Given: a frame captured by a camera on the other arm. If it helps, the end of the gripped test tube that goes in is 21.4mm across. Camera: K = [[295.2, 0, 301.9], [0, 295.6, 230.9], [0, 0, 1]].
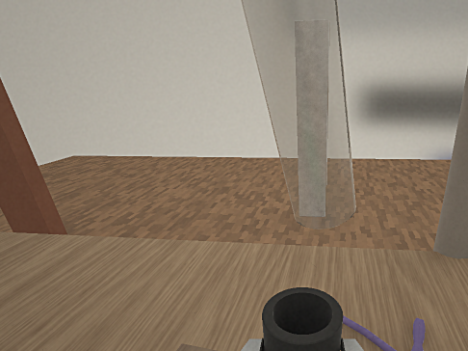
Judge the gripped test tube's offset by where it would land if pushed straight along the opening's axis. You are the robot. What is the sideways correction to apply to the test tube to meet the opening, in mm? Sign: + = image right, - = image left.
-7 mm

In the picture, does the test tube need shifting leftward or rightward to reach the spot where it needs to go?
It needs shifting leftward.

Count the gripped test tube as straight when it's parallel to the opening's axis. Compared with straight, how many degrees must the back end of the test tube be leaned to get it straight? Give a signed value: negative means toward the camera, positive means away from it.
+11°

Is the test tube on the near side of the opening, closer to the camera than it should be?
No

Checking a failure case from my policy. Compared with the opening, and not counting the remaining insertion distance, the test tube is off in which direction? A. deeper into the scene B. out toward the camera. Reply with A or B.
A

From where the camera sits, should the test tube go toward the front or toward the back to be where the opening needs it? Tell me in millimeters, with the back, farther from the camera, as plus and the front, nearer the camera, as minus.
-7 mm

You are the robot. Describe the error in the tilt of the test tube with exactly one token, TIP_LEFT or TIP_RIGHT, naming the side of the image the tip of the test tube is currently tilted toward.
TIP_RIGHT

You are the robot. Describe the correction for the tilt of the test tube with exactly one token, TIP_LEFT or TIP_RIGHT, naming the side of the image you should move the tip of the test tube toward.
TIP_LEFT

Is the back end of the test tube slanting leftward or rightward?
It slants leftward.
